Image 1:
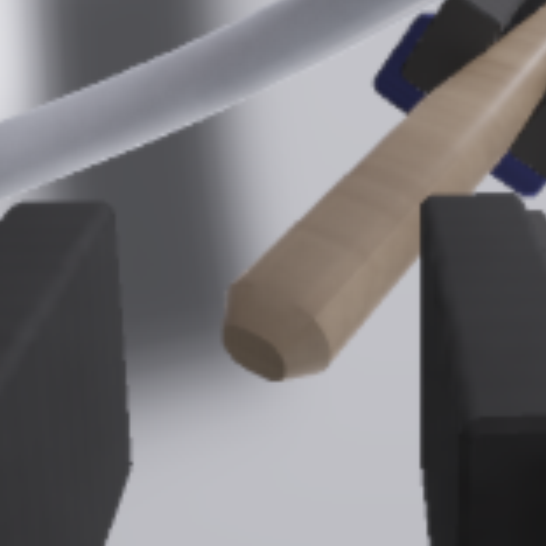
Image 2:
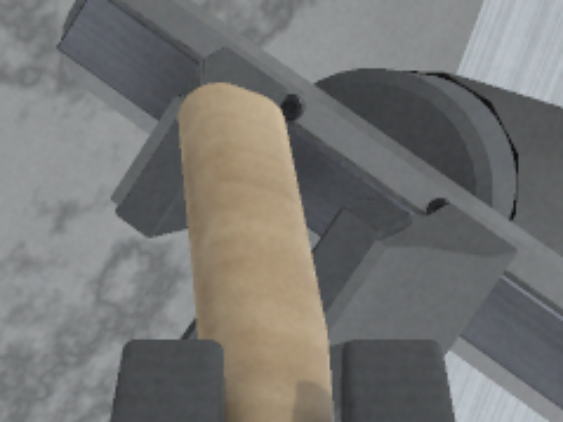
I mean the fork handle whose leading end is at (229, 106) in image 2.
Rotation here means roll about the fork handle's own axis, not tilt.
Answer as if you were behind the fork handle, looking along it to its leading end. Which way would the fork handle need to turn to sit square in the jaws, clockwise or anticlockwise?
Anticlockwise

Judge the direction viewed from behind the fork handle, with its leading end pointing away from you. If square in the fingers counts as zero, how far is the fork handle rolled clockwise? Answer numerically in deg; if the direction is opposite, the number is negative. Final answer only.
+26
